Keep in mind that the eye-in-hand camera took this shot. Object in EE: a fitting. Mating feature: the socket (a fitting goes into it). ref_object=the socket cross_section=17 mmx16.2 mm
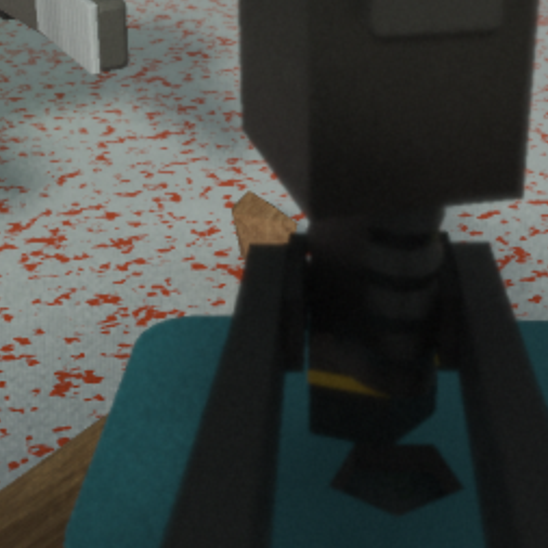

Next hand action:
Twist the fitting 17.6° clockwise, as seen from its tail end. Move the fitting 4 mm to the right and 4 mm nearer to the camera. Then push it straight in.
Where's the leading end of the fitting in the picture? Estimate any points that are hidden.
x=366, y=414
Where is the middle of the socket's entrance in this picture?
x=395, y=475
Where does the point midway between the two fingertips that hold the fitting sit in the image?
x=368, y=266
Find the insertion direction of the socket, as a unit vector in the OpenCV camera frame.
[-0.01, 0.90, 0.43]
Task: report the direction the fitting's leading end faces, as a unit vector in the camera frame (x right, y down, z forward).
[-0.01, 0.90, 0.43]
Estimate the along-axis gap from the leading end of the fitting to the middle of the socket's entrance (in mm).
6 mm
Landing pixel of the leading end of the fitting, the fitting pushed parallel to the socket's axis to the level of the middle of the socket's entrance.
x=365, y=457
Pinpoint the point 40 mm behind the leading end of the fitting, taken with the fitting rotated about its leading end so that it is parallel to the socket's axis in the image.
x=372, y=109
